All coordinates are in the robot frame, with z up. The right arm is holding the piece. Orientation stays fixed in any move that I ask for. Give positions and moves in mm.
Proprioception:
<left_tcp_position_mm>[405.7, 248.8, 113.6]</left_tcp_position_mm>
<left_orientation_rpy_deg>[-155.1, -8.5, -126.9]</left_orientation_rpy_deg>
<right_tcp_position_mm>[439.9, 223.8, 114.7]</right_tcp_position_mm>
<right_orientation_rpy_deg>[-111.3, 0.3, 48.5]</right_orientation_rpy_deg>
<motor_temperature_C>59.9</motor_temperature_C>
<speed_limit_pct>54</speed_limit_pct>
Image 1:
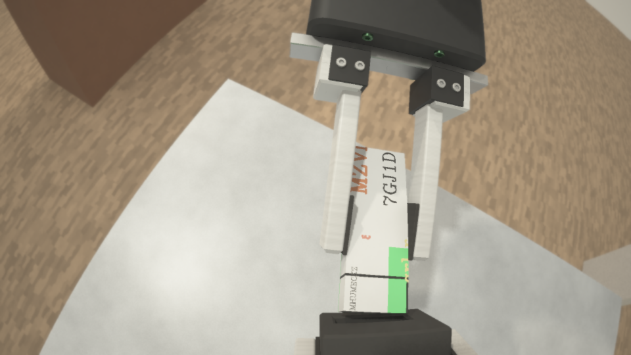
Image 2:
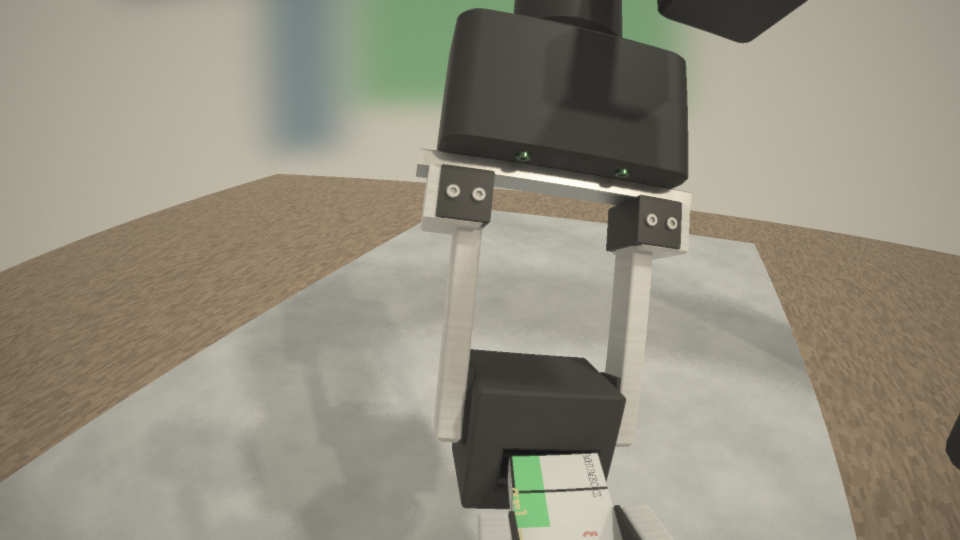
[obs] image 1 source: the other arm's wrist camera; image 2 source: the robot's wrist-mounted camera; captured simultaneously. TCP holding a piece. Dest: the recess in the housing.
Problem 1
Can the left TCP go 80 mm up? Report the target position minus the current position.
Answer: [0.0, 0.0, 80.0]
